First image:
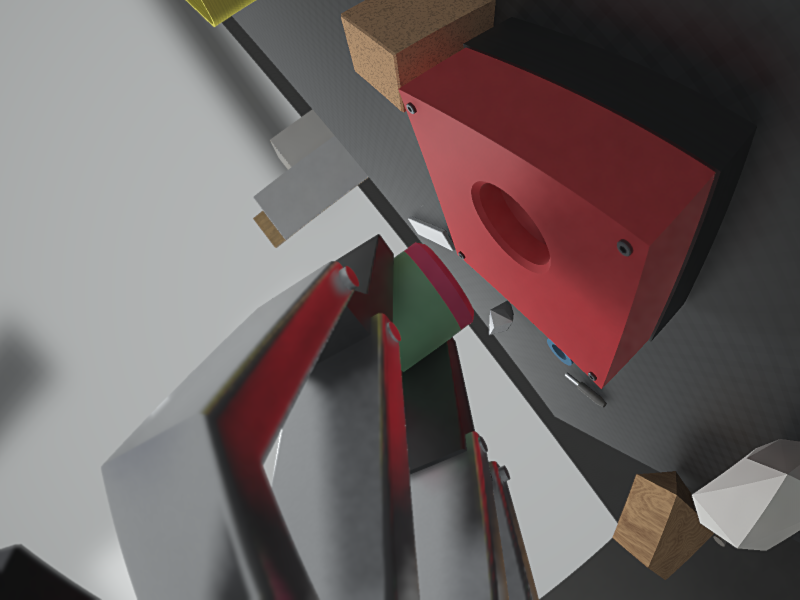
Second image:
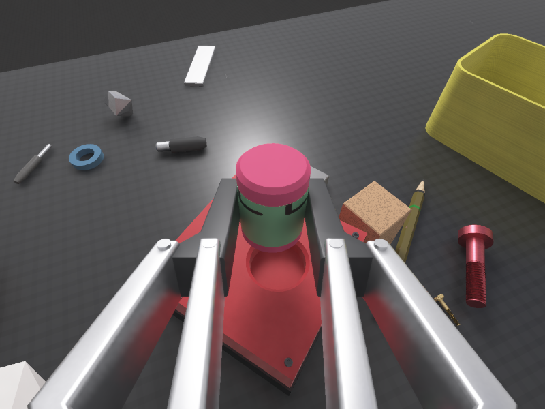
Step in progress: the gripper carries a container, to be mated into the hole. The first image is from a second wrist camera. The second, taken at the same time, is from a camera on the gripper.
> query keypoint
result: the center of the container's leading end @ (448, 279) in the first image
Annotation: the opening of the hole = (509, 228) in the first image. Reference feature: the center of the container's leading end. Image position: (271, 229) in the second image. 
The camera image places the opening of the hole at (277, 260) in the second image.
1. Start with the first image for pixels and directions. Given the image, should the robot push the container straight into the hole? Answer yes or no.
No. Tilt the container's back end 3 degrees toward the bottom of the picture and 5 degrees toward the viewer, pivoting on its leading end. Move the container 7.1 mm toward the viewer. Then push it straight in.
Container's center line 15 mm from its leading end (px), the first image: (410, 306)
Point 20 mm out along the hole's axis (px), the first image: (462, 266)
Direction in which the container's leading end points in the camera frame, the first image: [0.81, -0.58, 0.01]
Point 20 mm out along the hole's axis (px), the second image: (278, 243)
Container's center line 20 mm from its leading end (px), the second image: (272, 203)
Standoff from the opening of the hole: 24.6 mm
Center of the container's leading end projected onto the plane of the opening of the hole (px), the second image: (272, 251)
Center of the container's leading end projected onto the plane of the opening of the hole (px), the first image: (503, 233)
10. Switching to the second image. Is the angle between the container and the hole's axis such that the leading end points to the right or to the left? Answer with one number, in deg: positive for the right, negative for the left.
-1
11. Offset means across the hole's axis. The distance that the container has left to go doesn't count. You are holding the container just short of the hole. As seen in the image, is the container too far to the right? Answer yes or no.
No
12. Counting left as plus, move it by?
-3.4 mm
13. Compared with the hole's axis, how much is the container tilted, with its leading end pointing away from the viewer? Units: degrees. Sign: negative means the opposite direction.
-5
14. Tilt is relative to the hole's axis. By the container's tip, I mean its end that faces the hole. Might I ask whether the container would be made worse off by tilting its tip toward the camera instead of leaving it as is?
Yes
